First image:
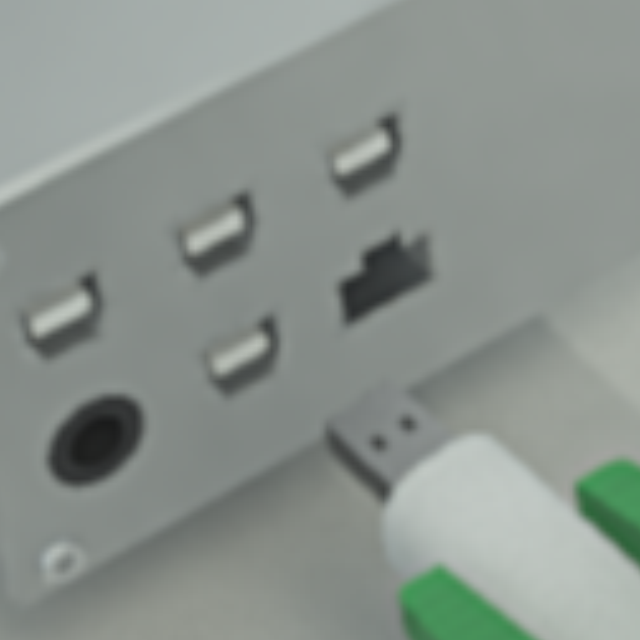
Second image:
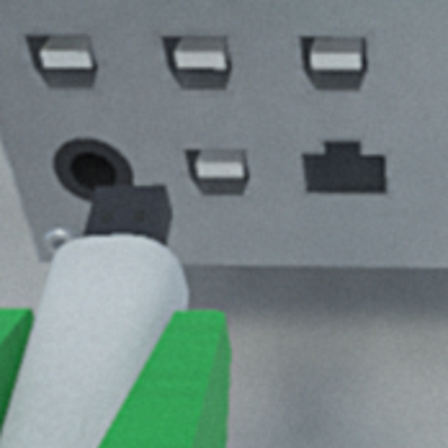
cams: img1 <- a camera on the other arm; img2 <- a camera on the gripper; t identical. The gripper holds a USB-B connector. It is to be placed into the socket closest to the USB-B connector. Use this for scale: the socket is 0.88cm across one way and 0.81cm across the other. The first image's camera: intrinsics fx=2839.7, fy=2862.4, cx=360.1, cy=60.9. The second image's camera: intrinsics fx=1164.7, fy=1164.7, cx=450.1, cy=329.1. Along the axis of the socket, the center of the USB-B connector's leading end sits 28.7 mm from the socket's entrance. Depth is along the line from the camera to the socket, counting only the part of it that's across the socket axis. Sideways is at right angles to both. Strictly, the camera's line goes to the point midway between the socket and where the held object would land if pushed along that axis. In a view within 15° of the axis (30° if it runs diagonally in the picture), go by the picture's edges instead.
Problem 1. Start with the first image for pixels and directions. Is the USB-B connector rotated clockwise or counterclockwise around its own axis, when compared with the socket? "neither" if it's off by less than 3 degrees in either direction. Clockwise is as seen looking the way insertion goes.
neither
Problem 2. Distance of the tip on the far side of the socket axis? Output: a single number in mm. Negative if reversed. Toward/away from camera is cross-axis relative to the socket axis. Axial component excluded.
1.8
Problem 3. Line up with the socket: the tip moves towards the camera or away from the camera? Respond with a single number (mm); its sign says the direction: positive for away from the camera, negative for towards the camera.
-1.8
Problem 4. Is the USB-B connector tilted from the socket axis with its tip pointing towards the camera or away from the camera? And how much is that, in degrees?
Towards, 5 degrees
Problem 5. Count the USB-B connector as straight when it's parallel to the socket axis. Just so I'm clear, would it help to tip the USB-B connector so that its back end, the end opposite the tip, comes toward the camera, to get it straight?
Yes
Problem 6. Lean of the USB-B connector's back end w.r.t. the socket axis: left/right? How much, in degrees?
Right, 3 degrees
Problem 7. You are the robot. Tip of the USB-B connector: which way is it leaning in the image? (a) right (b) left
b
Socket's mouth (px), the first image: (218, 236)
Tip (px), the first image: (359, 424)
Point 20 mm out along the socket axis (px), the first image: (323, 344)
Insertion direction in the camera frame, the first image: [-0.54, -0.48, 0.69]
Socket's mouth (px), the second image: (199, 63)
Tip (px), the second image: (138, 208)
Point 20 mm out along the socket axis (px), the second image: (166, 146)
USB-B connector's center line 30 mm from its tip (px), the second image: (93, 403)
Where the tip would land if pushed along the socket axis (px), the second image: (188, 81)
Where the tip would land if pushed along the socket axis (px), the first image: (207, 265)
